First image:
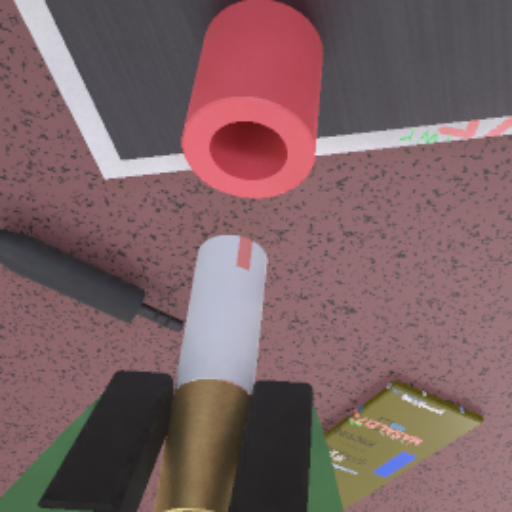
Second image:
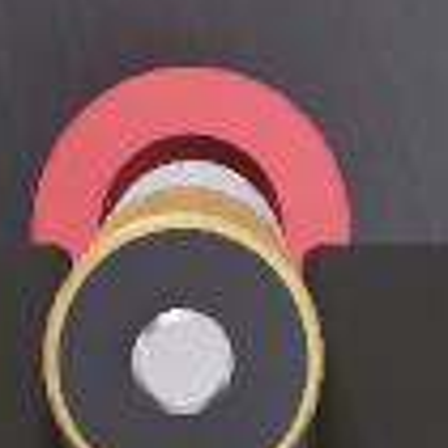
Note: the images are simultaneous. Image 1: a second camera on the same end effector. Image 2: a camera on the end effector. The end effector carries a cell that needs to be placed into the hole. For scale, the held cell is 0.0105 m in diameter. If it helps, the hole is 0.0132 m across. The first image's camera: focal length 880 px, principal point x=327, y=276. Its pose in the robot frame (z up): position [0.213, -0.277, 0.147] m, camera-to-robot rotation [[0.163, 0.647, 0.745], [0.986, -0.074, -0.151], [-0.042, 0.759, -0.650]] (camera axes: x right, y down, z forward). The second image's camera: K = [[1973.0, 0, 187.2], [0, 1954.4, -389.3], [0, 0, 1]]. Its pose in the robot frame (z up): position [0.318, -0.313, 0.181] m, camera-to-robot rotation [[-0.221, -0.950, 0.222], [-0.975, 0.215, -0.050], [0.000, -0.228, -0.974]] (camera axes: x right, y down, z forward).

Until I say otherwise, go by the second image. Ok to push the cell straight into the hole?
Yes. It's lined up and straight, so slide it straight in.

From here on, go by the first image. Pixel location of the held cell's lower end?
x=232, y=256

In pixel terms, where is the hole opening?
x=248, y=151

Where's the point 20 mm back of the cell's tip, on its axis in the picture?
x=217, y=365

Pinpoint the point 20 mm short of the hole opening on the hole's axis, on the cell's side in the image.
x=235, y=238

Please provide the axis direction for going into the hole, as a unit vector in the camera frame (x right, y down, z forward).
[0.04, -0.76, 0.65]

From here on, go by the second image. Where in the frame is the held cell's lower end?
x=192, y=251

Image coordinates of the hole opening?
x=191, y=229

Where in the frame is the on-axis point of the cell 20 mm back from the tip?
x=189, y=288

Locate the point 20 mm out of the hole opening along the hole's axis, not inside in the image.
x=191, y=255

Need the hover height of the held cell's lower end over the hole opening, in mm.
23.4 mm

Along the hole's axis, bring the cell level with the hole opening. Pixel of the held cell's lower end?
x=191, y=221

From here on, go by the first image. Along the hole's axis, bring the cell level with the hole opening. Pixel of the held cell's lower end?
x=248, y=153
